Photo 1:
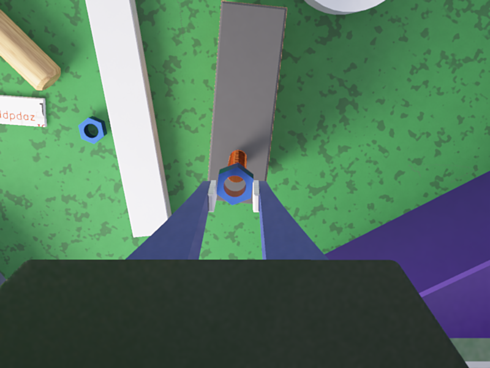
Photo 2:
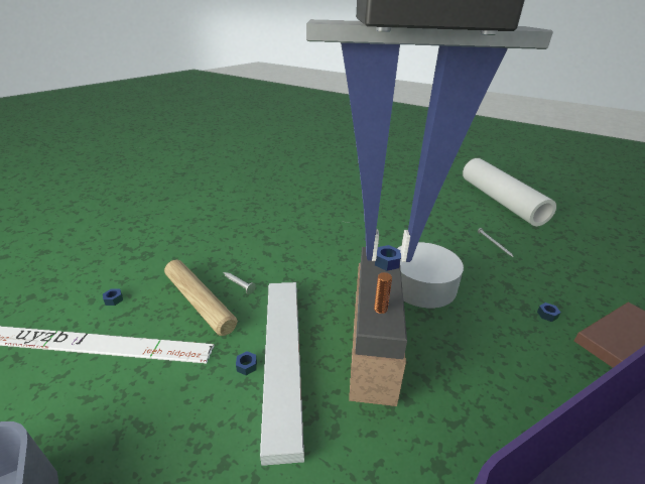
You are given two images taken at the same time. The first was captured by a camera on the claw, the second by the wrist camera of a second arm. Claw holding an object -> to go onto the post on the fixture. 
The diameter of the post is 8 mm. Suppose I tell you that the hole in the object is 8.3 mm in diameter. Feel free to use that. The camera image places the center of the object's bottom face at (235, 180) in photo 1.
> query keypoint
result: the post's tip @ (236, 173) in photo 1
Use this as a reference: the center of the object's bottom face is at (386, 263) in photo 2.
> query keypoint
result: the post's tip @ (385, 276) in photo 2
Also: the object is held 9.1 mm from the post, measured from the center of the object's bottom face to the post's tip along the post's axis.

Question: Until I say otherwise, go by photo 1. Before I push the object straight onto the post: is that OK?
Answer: Yes. It's lined up and straight, so push it straight on.
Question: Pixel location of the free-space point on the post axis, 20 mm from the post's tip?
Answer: (234, 189)
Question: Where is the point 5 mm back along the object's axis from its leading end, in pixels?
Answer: (234, 184)
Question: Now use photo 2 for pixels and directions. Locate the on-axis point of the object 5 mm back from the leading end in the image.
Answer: (388, 255)
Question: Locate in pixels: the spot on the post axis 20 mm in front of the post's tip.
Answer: (389, 246)
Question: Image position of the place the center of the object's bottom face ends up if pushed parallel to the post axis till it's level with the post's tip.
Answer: (385, 276)
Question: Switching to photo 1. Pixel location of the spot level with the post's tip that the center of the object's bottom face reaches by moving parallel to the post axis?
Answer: (236, 173)
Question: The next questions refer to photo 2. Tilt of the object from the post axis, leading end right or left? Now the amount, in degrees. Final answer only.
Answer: left, 1°
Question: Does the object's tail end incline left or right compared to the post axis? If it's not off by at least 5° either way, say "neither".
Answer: neither
